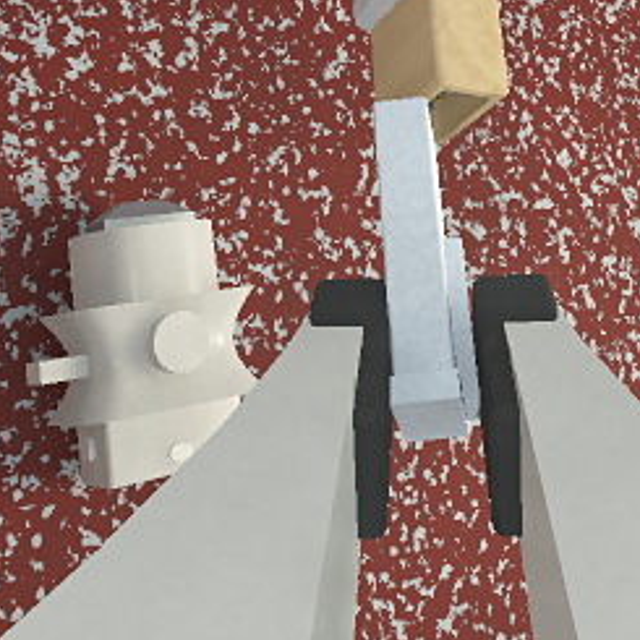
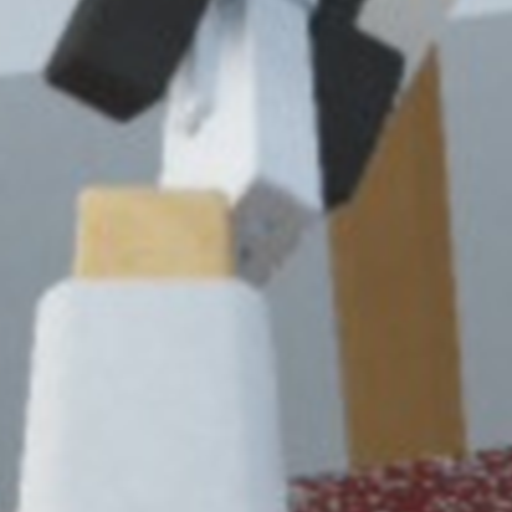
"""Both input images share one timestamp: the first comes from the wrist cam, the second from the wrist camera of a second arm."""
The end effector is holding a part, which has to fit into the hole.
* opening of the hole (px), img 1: (441, 116)
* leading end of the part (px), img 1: (404, 123)
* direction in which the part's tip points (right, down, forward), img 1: [-0.07, -0.82, 0.56]
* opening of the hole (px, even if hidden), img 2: (153, 287)
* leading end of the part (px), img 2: (238, 254)
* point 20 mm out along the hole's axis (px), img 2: (153, 122)
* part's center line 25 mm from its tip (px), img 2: (235, 34)
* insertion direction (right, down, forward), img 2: [0.00, 0.43, -0.90]
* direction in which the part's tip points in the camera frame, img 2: [-0.03, 0.50, -0.87]
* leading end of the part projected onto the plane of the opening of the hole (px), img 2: (240, 271)
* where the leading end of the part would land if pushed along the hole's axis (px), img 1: (403, 104)

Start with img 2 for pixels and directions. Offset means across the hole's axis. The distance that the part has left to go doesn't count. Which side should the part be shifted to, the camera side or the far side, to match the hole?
The far side, 0.7 mm.

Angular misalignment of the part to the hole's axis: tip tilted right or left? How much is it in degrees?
left, 1.7 deg

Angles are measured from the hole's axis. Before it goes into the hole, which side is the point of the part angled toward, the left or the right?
It's angled toward the left.

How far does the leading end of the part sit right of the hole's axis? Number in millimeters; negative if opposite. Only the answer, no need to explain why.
+4.4

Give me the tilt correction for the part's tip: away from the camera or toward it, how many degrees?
Toward the camera, 4.2°

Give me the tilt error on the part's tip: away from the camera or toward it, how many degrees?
Away from the camera, 4.2°

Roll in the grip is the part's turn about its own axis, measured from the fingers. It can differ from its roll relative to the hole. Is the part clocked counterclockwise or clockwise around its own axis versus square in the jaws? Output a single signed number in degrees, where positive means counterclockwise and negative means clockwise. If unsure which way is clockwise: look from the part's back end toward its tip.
+4.5

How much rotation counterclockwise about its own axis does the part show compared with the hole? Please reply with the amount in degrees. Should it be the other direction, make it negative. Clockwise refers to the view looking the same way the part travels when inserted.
+34.1
